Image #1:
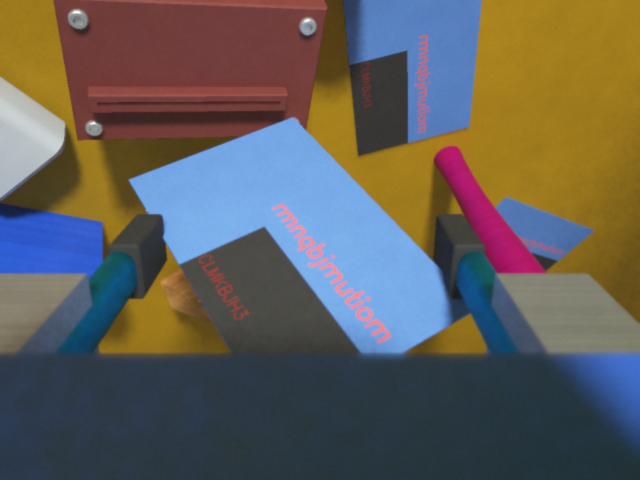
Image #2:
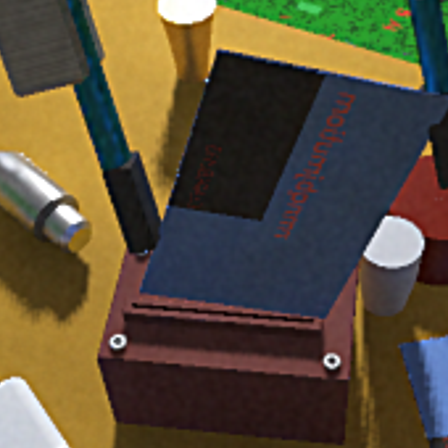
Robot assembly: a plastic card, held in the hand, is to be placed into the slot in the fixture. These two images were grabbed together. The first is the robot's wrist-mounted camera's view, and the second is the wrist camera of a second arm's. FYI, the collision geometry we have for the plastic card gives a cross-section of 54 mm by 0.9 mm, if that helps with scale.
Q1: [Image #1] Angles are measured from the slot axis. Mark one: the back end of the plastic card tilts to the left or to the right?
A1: right
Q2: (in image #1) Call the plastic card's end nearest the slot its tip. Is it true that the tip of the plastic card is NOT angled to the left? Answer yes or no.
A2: no
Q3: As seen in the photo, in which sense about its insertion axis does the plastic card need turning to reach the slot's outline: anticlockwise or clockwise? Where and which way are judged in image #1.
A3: clockwise
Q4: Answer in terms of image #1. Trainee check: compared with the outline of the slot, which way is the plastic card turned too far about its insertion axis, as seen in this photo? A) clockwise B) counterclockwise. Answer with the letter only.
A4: B
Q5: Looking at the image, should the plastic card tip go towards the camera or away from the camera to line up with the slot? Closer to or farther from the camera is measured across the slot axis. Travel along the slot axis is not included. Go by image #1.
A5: towards
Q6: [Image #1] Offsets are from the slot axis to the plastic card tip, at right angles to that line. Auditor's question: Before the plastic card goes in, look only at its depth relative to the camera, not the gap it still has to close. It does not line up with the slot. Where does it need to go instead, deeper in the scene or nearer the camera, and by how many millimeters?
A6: Nearer the camera, 7.1 mm
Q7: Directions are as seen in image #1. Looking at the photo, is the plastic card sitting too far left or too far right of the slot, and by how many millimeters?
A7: Too far right, 4.2 mm
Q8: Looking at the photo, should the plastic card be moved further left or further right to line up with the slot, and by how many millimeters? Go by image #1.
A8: Further left, 4.2 mm
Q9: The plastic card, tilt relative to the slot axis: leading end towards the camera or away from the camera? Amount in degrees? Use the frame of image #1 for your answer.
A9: 1° away
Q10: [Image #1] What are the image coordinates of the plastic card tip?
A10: (215, 147)
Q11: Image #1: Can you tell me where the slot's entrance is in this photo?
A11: (192, 103)
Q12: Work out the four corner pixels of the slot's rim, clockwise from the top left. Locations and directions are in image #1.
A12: (100, 102), (278, 101), (277, 105), (100, 106)
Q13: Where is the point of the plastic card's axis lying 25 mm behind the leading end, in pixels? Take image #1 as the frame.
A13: (253, 197)
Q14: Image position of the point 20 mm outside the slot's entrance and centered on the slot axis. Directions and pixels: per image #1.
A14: (200, 145)
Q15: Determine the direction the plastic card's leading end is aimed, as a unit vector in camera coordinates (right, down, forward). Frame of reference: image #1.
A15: [-0.53, -0.64, 0.56]
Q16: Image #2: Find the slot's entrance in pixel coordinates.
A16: (221, 313)
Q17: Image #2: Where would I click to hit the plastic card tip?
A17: (234, 305)
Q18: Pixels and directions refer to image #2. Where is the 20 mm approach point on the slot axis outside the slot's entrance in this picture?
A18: (217, 271)
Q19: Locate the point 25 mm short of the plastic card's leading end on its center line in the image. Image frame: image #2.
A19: (259, 250)
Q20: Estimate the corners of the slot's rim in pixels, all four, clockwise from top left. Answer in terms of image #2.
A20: (134, 303), (311, 318), (311, 323), (133, 307)
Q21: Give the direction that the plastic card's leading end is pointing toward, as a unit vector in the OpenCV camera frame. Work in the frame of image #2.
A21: [-0.28, 0.59, 0.75]
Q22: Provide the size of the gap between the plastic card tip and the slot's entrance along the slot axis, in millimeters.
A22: 13.4
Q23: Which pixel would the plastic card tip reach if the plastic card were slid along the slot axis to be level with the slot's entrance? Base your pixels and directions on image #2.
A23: (236, 332)
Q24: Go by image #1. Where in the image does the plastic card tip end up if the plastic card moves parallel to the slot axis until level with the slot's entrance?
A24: (209, 120)
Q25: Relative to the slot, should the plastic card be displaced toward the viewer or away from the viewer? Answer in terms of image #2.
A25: Away from the viewer
